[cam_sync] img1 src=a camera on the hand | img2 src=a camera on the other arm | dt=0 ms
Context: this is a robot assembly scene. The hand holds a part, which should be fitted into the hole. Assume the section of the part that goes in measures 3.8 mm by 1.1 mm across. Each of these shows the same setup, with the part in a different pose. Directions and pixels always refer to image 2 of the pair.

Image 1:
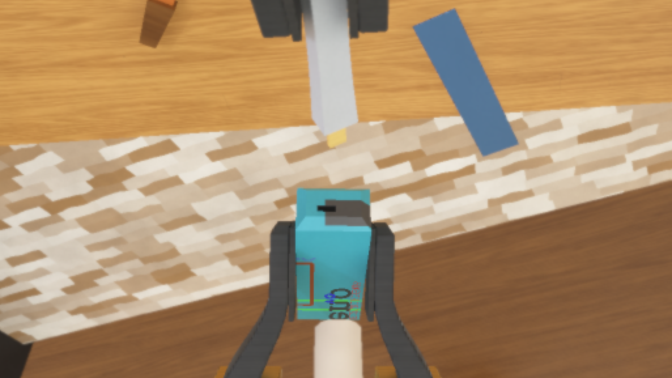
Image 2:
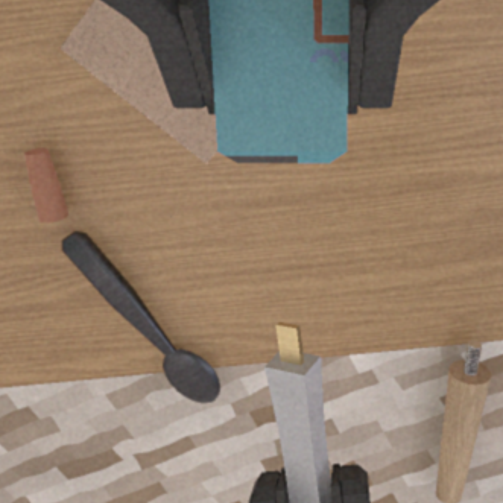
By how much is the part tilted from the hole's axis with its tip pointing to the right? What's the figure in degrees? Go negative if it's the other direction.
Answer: -6
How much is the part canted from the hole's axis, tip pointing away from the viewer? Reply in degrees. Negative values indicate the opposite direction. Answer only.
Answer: -1
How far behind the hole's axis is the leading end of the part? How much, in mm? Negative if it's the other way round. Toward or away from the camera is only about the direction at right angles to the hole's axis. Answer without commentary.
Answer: -2
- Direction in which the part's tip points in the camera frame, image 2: [-0.10, -0.91, -0.39]

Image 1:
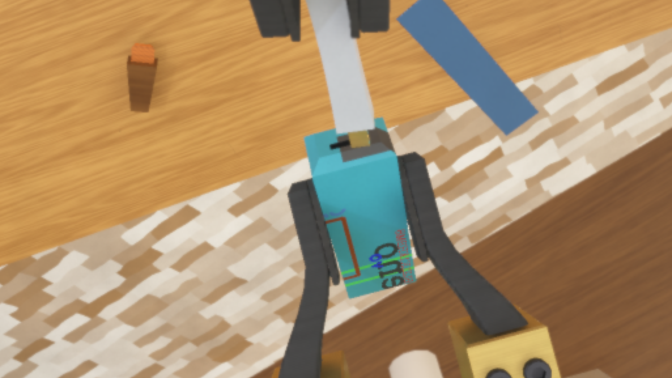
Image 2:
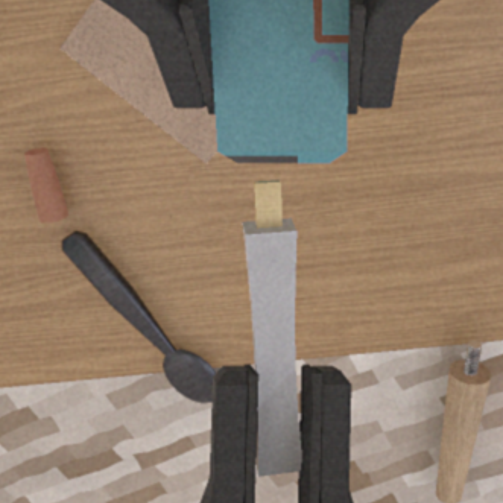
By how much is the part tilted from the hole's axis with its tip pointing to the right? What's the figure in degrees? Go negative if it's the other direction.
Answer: -1
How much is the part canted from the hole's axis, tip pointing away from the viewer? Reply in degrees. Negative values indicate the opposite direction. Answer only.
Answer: +1
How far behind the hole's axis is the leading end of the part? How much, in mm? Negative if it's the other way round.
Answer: -4
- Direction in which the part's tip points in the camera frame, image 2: [-0.01, -0.94, -0.35]

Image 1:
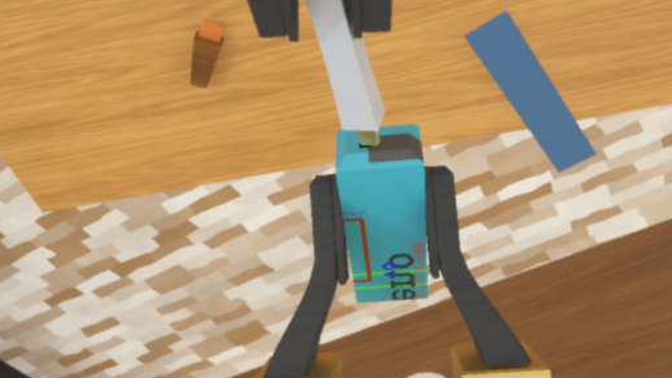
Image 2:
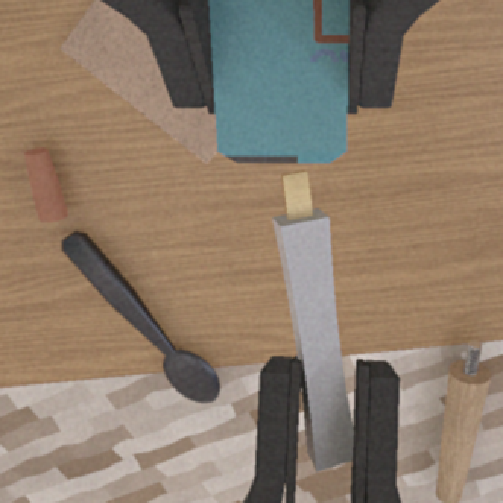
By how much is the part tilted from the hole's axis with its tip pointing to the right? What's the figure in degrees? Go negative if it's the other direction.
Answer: -7
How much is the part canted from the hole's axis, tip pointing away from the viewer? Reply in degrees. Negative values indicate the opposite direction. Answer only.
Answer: +4
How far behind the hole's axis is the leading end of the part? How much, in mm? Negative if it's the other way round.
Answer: -1
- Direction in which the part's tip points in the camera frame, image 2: [-0.12, -0.94, -0.31]
